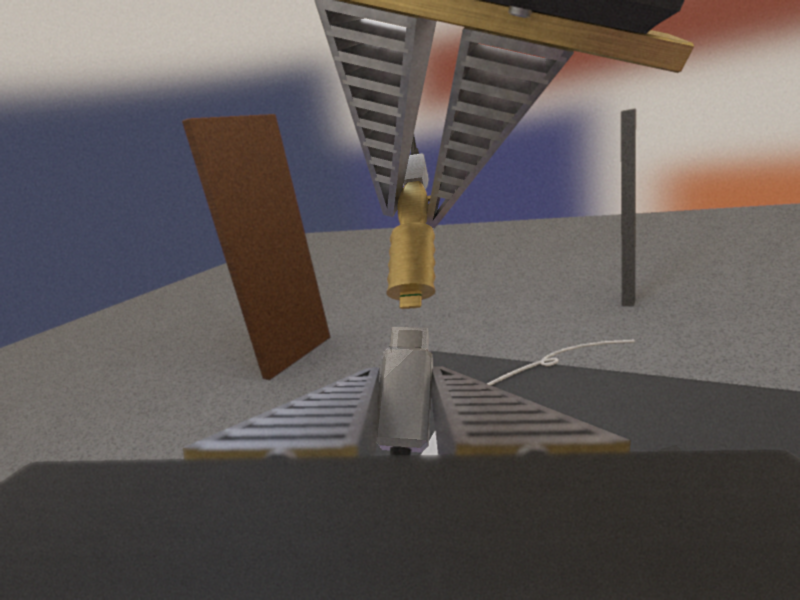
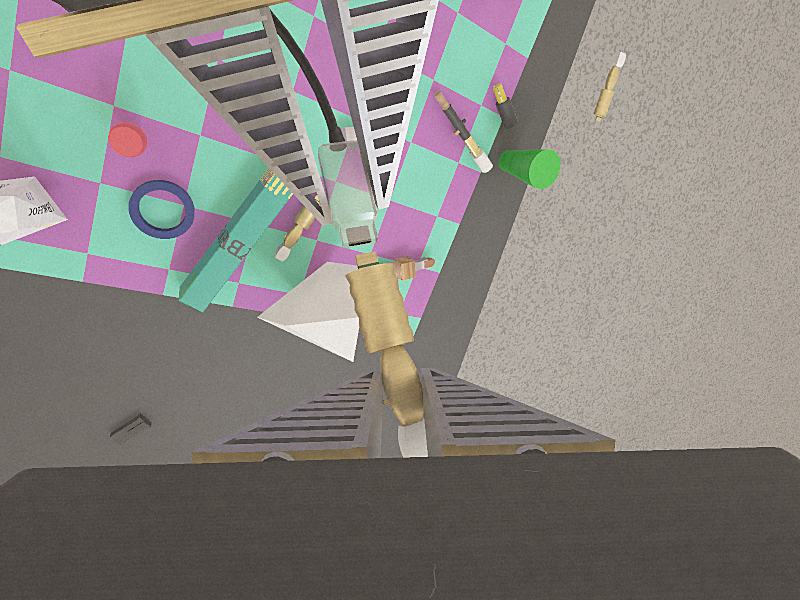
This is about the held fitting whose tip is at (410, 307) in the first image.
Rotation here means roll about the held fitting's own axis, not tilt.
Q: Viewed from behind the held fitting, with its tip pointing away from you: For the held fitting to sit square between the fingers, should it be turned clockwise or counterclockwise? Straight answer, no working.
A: counterclockwise
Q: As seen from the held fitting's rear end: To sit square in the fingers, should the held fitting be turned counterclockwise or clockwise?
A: counterclockwise
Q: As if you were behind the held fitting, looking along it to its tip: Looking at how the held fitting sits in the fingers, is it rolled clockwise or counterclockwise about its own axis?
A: clockwise
